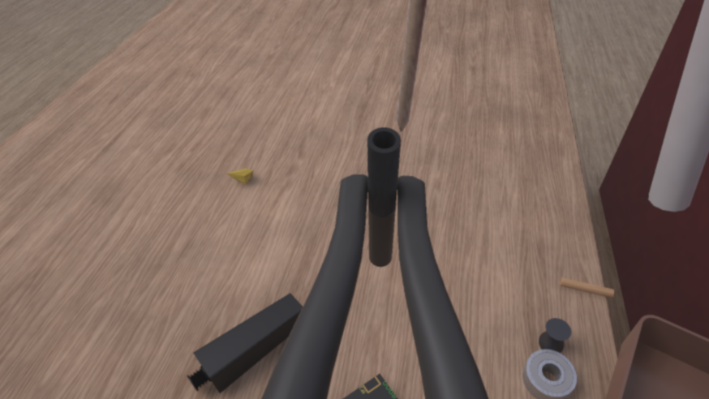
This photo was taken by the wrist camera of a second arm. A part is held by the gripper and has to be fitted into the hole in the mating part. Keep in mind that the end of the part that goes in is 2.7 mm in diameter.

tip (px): (401, 131)
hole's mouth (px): (384, 139)
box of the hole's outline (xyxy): [372, 131, 395, 148]
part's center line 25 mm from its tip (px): (414, 33)
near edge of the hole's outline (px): (383, 148)
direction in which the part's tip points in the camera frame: [-0.05, 0.52, 0.85]
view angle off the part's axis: 40 degrees
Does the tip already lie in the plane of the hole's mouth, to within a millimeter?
no
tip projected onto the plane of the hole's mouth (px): (399, 156)
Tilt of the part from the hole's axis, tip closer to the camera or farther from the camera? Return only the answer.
farther
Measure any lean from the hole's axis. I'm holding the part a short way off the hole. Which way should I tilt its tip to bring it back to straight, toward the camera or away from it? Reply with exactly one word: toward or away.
toward
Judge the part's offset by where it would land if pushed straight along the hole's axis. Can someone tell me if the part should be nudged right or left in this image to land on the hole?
It should be nudged left.
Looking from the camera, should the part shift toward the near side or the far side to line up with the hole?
Far side
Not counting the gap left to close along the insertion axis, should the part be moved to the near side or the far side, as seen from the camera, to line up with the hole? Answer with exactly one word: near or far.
far
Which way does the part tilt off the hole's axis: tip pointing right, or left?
left
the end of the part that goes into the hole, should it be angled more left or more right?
right
